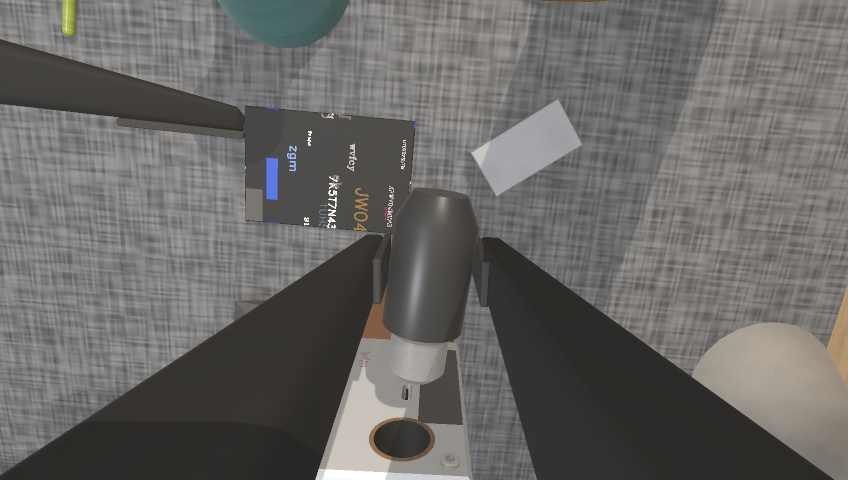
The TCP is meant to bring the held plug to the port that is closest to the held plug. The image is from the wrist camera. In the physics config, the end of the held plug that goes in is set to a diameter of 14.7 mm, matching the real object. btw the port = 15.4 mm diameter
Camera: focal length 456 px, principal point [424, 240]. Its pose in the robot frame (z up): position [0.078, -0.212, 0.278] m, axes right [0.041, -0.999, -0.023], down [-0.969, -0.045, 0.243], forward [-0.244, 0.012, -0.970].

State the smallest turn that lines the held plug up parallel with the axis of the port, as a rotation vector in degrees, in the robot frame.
[0, 0, 6]
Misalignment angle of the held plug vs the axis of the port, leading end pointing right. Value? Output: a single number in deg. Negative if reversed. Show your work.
Leading end at [414, 373]
30 mm back along its center line: [431, 263]
If it were straight, that would be at [419, 263]
The difference has a component of 11.8 px right
At about 4.1 px/mm, that's 11.8 / 4.1 = 2.9 mm
Its back end leans asin(2.9 / 30) = 6° that way, so its leading end points left
=> -6
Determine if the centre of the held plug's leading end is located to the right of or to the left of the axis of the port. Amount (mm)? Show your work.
Leading end at [414, 373], port at [402, 437]
Gap along the axis ≈ 19.9 mm
Pushed straight in, it lands at [412, 439]
Its miss has a component of 10.2 px right
Scale that way ≈ 3.69 px/mm
Offset = 10.2 / 3.69 = 2.8 mm
=> 2.8 mm right
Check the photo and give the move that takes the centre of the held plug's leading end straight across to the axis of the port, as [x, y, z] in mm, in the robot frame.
[0.0, 2.8, -0.5]
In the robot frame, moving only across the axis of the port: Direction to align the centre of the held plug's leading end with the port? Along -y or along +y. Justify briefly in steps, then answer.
Move right ≈ -2.8 mm, along [0.00, -1.00, -0.03]
Move to the far side ≈ 0.6 mm, along [0.00, 0.03, -1.00]
y: -2.8 × -1.0 + 0.6 × 0.03 = 2.8 mm
=> +y
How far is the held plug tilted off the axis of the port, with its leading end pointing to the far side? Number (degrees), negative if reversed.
0
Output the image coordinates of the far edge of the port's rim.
[403, 420]
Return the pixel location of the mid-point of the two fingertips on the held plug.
[431, 253]
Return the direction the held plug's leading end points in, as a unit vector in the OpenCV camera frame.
[-0.14, 0.96, 0.24]
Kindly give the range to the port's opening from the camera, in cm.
13.5 cm
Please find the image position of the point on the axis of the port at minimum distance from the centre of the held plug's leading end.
[404, 372]
